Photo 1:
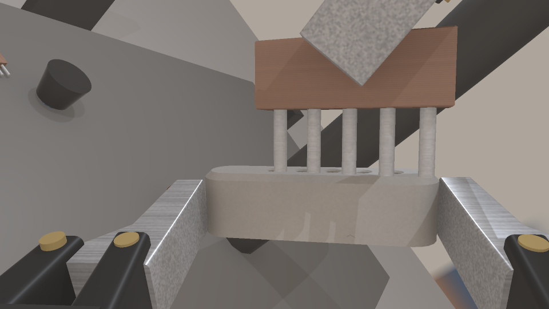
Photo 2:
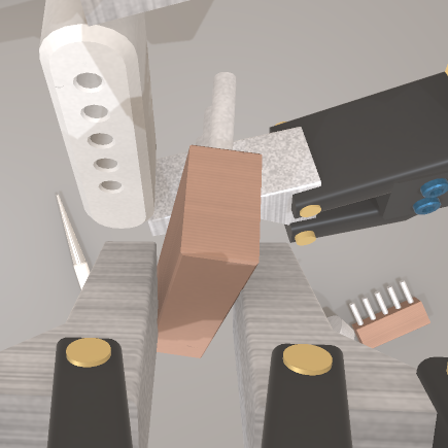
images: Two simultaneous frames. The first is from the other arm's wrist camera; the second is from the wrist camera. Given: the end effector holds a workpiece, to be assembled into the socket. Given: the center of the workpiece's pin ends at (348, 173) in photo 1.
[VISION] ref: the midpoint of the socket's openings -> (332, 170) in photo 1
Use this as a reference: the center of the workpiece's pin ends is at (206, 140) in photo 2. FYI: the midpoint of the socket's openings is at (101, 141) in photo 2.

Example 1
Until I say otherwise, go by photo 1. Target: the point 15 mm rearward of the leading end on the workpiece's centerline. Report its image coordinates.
(349, 105)
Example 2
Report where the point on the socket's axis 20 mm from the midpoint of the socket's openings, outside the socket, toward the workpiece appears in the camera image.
(333, 95)
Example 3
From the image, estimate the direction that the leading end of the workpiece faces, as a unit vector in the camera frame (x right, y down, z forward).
[0.00, 1.00, 0.08]
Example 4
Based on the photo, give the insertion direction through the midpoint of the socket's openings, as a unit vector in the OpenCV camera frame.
[0.02, 0.99, 0.15]
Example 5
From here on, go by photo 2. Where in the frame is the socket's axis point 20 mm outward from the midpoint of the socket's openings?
(93, 247)
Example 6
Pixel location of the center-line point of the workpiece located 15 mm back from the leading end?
(199, 223)
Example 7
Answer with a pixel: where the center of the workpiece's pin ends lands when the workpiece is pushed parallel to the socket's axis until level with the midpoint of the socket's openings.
(205, 125)
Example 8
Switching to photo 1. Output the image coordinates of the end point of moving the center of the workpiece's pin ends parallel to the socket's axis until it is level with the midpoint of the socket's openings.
(348, 186)
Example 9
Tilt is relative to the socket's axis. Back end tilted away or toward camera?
away
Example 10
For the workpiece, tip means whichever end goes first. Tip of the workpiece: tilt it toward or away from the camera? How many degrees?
Away, 4°
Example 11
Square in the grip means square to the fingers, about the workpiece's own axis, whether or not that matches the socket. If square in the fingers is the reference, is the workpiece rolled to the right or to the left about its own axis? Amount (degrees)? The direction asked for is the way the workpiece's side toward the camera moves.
9° left
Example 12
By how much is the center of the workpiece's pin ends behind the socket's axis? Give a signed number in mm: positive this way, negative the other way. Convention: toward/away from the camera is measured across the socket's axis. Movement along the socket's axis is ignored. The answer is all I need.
-18
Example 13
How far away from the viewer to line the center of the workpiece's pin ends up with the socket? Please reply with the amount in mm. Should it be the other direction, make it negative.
18
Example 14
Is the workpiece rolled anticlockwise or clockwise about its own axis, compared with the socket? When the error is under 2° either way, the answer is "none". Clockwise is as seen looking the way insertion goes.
clockwise
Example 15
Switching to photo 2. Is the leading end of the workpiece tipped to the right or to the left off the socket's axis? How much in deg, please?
4° right
